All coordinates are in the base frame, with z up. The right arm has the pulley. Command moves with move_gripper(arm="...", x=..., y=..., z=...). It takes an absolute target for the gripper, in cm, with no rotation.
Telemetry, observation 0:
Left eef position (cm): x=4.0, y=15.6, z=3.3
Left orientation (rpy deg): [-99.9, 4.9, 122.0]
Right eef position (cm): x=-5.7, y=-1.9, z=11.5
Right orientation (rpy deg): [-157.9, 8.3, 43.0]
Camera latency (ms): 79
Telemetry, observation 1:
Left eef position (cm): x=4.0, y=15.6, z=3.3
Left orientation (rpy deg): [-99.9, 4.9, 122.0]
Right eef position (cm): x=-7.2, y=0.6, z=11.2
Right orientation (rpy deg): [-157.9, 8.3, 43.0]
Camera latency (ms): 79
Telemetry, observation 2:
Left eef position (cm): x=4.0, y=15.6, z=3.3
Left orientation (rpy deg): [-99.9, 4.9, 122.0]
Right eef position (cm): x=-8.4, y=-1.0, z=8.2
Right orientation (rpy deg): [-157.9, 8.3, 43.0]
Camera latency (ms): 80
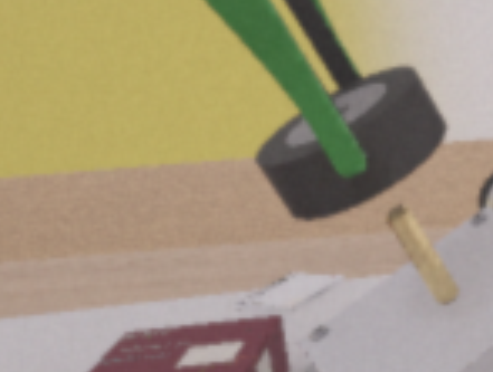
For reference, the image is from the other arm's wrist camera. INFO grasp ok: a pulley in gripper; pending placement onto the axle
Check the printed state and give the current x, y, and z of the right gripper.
x=-8.4, y=-1.0, z=8.2
